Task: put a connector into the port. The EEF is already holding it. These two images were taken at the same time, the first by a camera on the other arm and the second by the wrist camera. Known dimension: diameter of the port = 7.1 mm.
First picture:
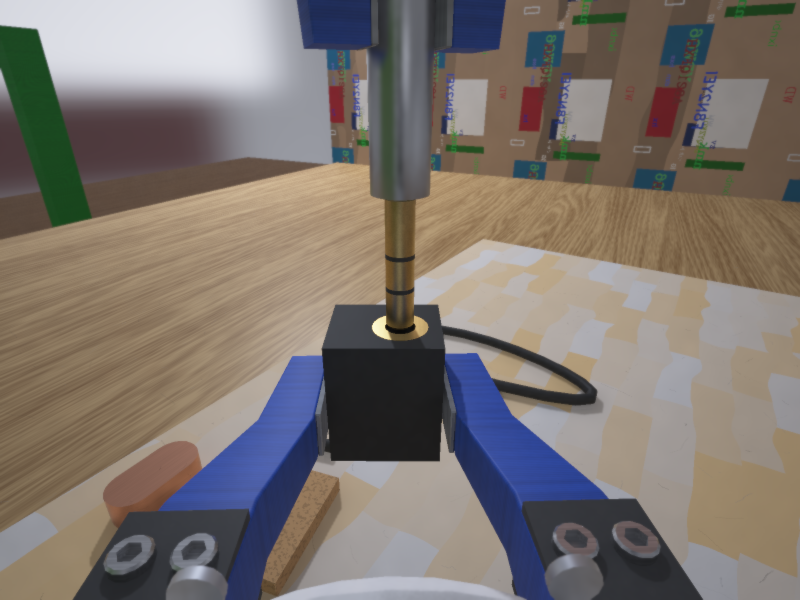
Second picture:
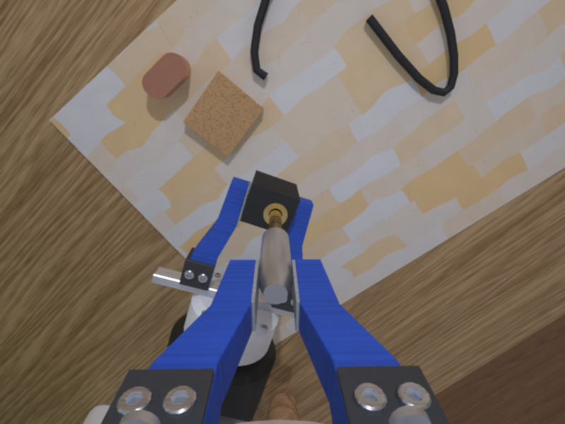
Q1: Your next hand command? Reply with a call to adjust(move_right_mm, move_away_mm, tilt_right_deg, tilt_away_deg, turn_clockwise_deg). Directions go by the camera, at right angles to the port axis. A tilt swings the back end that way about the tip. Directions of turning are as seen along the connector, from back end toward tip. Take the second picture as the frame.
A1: adjust(0.1, -0.1, 0, 0, 0)
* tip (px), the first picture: (399, 325)
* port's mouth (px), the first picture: (400, 326)
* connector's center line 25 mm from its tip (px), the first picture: (400, 218)
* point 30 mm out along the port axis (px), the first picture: (400, 195)
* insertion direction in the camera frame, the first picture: [0.00, 0.91, 0.42]
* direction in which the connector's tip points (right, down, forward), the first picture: [0.00, 0.91, 0.42]
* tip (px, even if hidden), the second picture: (275, 215)
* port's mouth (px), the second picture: (275, 214)
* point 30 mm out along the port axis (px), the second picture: (275, 239)
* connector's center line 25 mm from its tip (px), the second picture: (275, 235)
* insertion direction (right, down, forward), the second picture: [-0.02, -0.35, 0.94]
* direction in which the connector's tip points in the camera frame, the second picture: [-0.02, -0.35, 0.94]
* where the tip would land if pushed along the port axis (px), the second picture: (275, 214)
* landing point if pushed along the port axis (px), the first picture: (399, 326)
